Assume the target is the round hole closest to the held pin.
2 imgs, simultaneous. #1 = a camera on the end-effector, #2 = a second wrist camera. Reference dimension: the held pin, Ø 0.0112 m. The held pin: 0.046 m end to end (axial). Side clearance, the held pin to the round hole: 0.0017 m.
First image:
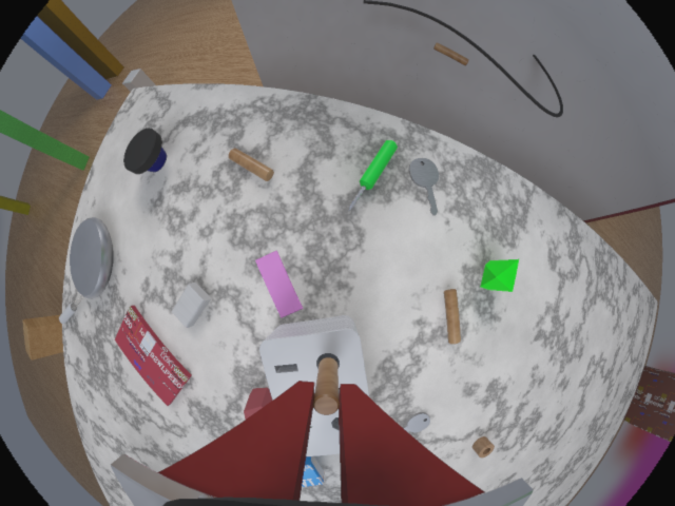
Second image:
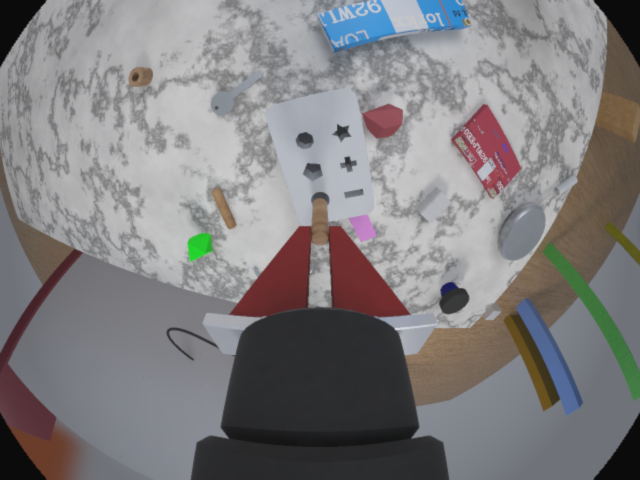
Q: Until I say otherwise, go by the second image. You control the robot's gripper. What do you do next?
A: It's lined up and straight, so guide it straight in.

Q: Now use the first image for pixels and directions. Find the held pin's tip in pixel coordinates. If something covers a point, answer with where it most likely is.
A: (328, 365)

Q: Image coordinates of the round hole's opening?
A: (328, 363)

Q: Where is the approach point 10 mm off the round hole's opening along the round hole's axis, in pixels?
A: (327, 370)

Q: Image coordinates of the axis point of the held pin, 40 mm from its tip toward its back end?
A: (326, 399)

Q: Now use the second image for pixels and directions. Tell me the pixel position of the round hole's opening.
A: (320, 200)

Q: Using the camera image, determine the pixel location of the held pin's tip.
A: (319, 204)

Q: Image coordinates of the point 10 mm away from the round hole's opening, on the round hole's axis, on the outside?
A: (320, 206)

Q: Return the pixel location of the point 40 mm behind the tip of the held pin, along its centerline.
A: (319, 233)

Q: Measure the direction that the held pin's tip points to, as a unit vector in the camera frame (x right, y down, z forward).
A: [0.00, -0.58, 0.82]

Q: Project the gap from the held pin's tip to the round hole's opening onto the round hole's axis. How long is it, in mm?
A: 5.4 mm

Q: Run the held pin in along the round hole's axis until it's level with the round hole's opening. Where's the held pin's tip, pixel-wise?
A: (319, 201)

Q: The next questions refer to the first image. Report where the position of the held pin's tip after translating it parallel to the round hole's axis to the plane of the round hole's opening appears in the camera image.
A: (328, 362)
